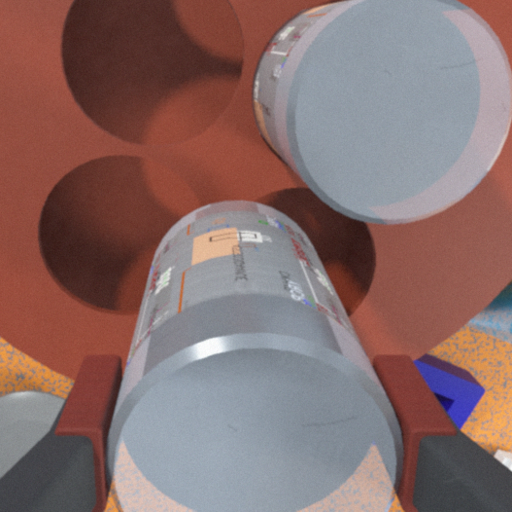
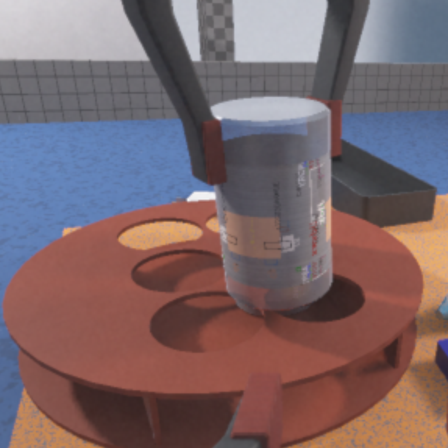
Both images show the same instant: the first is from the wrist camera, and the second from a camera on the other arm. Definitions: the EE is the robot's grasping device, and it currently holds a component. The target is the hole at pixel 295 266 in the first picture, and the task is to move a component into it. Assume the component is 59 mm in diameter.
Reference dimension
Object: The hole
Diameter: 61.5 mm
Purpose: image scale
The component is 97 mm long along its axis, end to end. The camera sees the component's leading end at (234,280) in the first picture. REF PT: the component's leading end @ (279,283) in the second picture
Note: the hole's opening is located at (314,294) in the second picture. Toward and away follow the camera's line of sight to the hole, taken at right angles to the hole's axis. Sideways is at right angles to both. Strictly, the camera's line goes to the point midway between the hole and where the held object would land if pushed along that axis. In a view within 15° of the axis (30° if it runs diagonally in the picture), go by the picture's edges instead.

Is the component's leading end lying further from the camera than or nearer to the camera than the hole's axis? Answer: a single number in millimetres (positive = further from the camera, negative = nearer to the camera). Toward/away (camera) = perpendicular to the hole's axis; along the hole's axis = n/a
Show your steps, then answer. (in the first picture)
The first picture: leading end at (234,280), hole at (295,266)
The second picture: leading end at (279,283), hole at (314,294)
Let g be the gap along the axis, d the offset away from the first picture's camera, and s the offset to the right in the first picture
s ≈ -22.3 mm
In the first picture it looks -5.7 mm out along the axis: 0.41 g + 0.9 d + 0.11 s = -5.7
In the second picture it looks 5.7 mm out along the axis: 0.87 g - 0.25 d + 0.43 s = 5.7
Solving: g = 14.6 mm, d = -10.3 mm
So: -10.3
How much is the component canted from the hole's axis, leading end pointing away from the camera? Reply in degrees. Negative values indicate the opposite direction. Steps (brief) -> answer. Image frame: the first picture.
Leading end at (234,280)
50 mm back along its center line: (242,352)
If it were straight, that would be at (253,352)
The difference has a component of 3.9 px nearer to the camera
At about 3.29 px/mm, that's 3.9 / 3.29 = 1.2 mm
Its tail end leans asin(1.2 / 50) = 1° that way, so its leading end points further from the camera
So: 1
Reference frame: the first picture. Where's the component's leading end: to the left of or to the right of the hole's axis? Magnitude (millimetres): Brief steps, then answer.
Leading end at (234,280), hole at (295,266)
Gap along the axis ≈ 14.8 mm
Pushed straight in, it lands at (230,265)
Its miss has a component of 59.6 px to the left
Scale that way ≈ 2.67 px/mm
Offset = 59.6 / 2.67 = 22.3 mm
So: left, 22.3 mm
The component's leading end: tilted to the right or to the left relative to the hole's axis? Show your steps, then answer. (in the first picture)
Leading end at (234,280)
50 mm back along its center line: (242,352)
If it were straight, that would be at (253,352)
The difference has a component of 10.5 px to the left
At about 3.69 px/mm, that's 10.5 / 3.69 = 2.8 mm
Its tail end leans asin(2.8 / 50) = 3° that way, so its leading end points to the right
So: right
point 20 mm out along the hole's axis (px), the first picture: (307,287)
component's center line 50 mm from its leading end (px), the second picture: (274,201)
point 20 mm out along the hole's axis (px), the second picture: (315,265)
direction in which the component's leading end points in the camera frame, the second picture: [0.01, 0.88, 0.47]
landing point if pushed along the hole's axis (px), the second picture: (279,305)
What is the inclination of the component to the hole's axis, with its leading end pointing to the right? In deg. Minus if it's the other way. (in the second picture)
3
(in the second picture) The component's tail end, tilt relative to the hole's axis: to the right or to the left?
left
